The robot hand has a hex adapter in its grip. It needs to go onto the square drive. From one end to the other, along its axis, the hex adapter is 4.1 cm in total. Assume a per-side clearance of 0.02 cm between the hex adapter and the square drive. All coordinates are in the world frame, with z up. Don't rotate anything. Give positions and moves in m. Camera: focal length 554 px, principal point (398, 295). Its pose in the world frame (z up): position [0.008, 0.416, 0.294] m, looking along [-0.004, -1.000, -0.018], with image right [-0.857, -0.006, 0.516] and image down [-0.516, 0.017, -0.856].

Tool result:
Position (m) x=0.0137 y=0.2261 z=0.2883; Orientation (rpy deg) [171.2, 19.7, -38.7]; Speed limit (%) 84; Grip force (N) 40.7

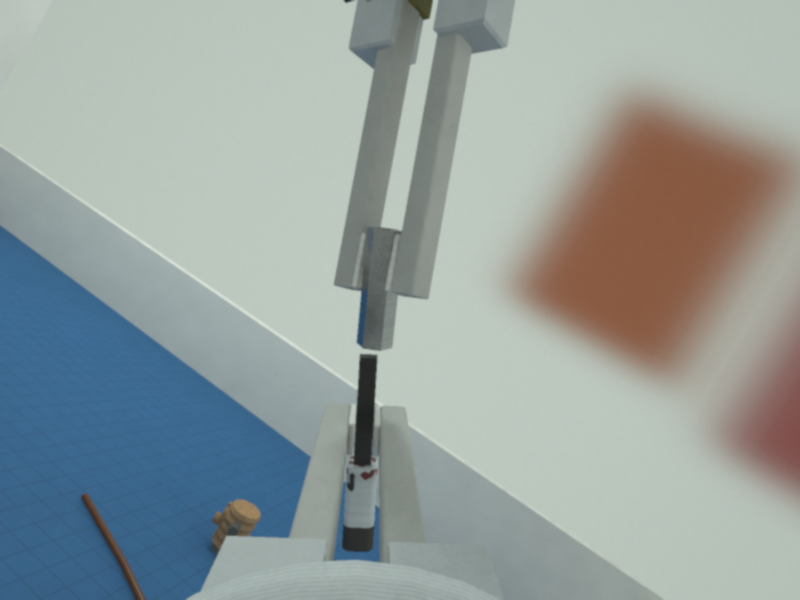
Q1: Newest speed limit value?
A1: 84%
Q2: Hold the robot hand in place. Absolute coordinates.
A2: x=0.0137 y=0.2261 z=0.2883
